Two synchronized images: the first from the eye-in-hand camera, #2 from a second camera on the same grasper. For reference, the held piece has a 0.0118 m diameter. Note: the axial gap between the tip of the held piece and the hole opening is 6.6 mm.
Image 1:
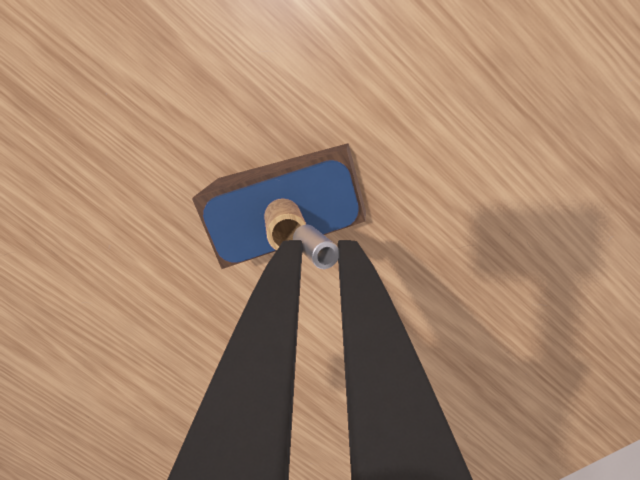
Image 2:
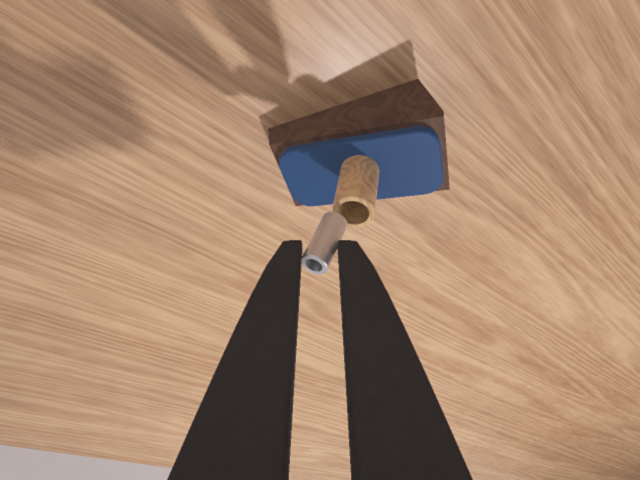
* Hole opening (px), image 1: x=287, y=234
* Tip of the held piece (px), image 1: x=305, y=237
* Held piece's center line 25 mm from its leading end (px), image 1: x=325, y=254
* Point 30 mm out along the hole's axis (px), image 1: x=294, y=257
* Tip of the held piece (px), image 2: x=334, y=221
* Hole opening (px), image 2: x=353, y=213
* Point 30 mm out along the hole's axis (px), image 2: x=345, y=264
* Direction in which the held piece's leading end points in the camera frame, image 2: [0.35, -0.70, 0.62]
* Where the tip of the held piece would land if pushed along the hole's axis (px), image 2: x=336, y=211
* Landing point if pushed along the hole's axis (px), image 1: x=303, y=232

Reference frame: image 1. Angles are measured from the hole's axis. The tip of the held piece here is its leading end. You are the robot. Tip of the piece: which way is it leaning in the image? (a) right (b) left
b

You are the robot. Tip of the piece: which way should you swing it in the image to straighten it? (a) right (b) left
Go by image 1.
a
